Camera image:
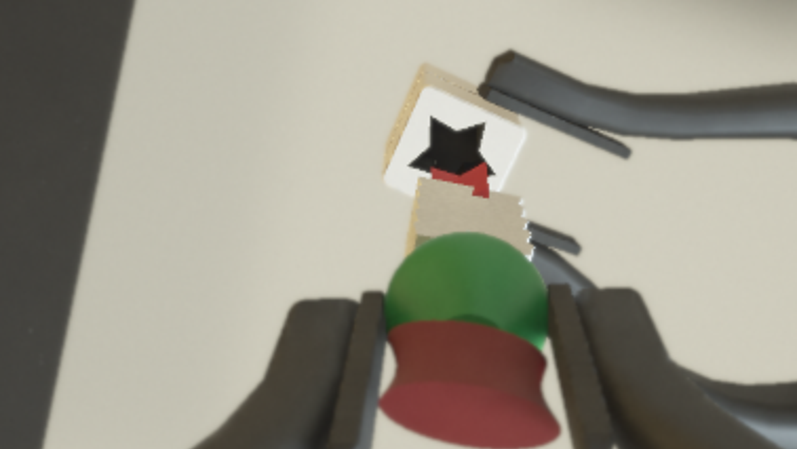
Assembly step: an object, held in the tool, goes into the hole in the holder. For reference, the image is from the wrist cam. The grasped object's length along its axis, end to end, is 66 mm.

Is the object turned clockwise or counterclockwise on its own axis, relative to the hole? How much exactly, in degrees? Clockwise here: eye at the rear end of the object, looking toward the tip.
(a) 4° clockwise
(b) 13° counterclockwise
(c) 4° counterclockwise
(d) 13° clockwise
b
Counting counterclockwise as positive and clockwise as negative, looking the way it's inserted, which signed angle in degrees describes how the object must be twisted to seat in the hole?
-13°
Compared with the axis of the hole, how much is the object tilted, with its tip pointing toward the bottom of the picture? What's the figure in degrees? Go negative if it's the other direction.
-1
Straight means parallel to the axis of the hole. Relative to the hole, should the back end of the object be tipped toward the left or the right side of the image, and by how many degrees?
Toward the right side, 2 degrees
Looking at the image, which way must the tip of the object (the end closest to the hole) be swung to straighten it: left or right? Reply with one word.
left
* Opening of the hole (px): [453, 156]
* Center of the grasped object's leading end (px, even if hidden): [462, 195]
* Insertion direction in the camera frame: [-0.07, -0.34, 0.94]
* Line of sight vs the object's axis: 16°
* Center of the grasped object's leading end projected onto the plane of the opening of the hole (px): [455, 152]
